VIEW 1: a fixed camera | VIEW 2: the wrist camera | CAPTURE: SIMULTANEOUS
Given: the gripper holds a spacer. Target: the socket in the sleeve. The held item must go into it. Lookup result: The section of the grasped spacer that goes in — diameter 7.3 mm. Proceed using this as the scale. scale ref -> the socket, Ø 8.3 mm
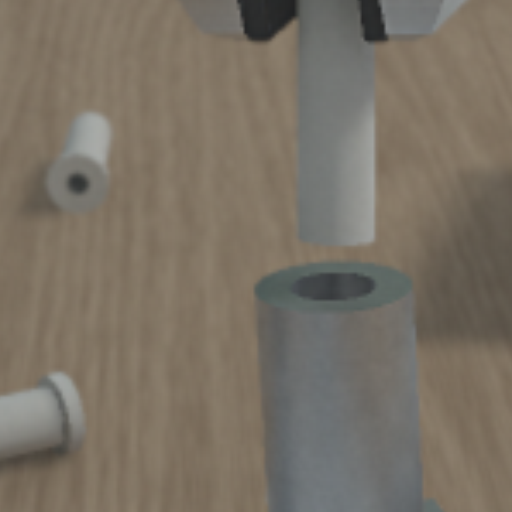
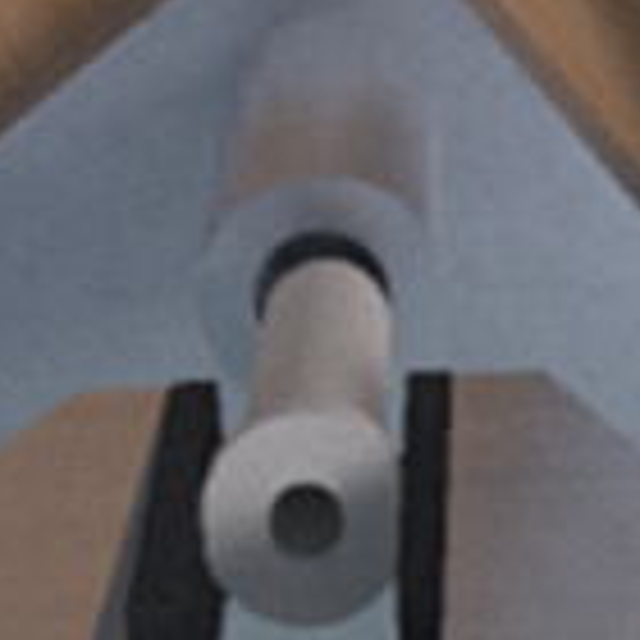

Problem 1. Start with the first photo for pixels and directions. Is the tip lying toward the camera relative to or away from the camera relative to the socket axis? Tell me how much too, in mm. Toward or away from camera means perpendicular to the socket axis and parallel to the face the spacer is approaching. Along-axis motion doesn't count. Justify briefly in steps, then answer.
The first photo: tip at (336, 239), socket at (333, 286)
The second photo: tip at (326, 323), socket at (321, 296)
Let g be the gap along the axis, d the offset away from the first photo's camera, and s the offset to the right in the first photo
s ≈ 0.6 mm
In the first photo it looks 4.5 mm out along the axis: 0.95 g + 0.33 d = 4.5
In the second photo it looks 1.5 mm out along the axis: 0.42 g - 0.79 d - 0.44 s = 1.5
Solving: g = 4.7 mm, d = 0.2 mm
Final answer: 0.2 mm away

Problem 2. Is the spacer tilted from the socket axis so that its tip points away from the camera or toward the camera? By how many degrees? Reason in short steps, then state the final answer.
If it were straight, the spacer would be seen about 72° from end-on
It's seen about 80° from end-on
Its back end leans 80 - 72 = 8° away from the camera, so its tip points toward the camera
Final answer: 8° toward

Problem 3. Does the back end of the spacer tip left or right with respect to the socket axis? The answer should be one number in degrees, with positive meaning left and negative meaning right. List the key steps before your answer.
Tip at (336, 239)
20 mm back along its center line: (336, 31)
If it were straight, that would be at (325, 36)
The difference has a component of 11.7 px right
At about 10.67 px/mm, that's 11.7 / 10.67 = 1.1 mm
Its back end leans asin(1.1 / 20) = 3° that way, so its tip points left
Final answer: -3
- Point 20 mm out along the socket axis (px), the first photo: (321, 84)
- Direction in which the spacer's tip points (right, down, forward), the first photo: [0.00, 1.00, 0.04]
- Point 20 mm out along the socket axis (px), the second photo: (313, 466)
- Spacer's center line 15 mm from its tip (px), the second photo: (317, 411)
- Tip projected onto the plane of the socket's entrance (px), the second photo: (327, 288)
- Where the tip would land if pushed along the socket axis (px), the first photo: (338, 285)

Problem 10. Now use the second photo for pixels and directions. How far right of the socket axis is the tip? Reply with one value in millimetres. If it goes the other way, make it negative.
+0.4

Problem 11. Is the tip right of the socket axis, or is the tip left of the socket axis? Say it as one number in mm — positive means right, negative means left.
+0.4
